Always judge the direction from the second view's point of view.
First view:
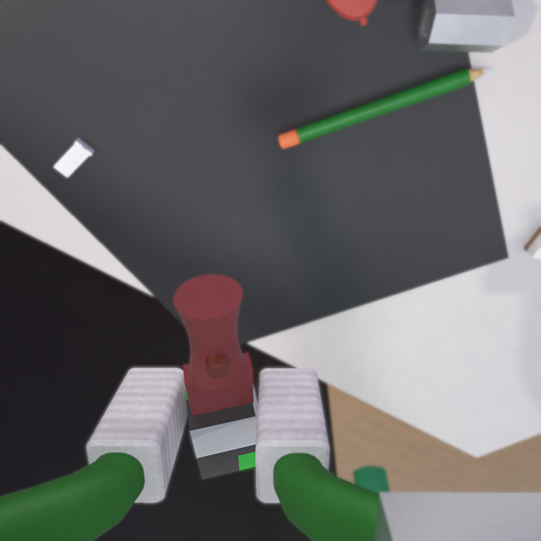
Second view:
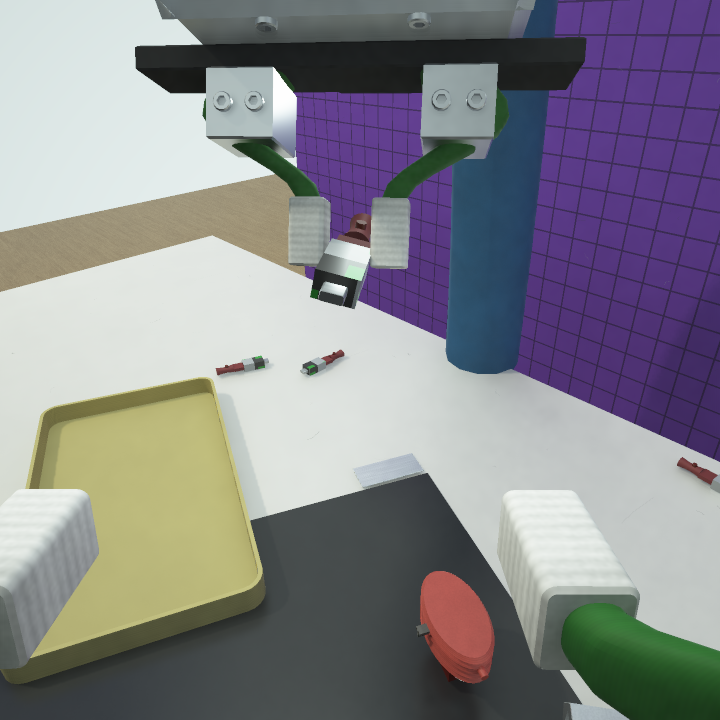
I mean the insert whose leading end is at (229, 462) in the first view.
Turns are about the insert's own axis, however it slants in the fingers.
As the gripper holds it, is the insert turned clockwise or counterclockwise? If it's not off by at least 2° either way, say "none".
clockwise

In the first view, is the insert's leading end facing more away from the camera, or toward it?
away

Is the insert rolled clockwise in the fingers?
yes
